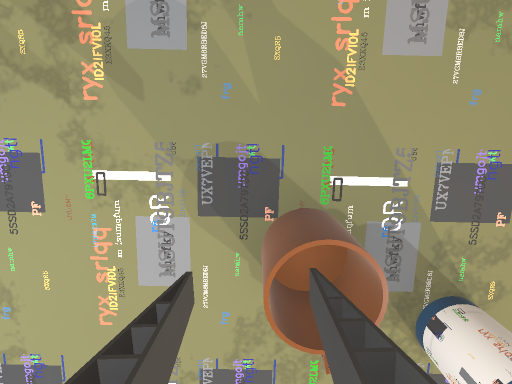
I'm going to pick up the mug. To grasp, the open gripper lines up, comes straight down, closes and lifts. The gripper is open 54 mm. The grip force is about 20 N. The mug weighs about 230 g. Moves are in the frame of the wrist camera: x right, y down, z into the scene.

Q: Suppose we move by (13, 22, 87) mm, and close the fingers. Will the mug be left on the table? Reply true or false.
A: false

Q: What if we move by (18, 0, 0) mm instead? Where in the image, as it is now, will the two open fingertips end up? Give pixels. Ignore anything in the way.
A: (232, 287) and (348, 283)

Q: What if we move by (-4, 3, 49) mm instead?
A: (203, 267) and (290, 265)

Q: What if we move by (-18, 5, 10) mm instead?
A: (160, 291) and (268, 288)
